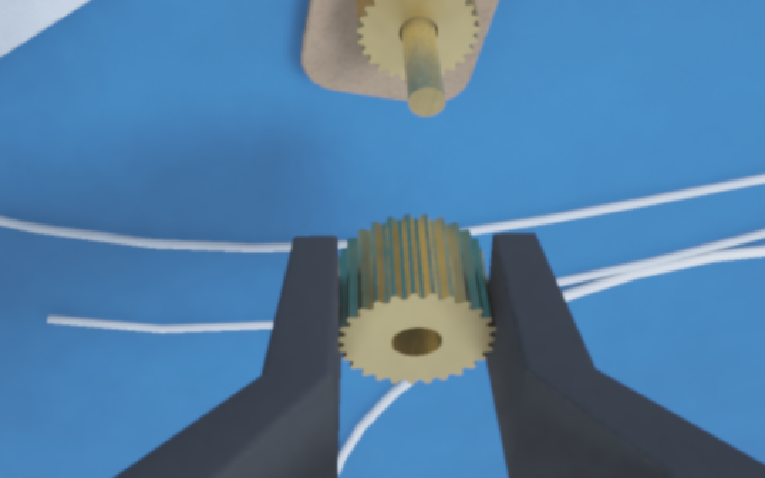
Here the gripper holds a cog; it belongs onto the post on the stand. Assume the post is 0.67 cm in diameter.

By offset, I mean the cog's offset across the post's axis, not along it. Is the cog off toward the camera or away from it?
away
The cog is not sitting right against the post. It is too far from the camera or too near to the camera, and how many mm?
Too far from the camera, by 15 mm.
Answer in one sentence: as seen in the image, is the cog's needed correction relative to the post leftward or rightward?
Its needed correction is rightward.
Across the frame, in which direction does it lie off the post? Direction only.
left
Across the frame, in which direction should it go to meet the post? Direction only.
right
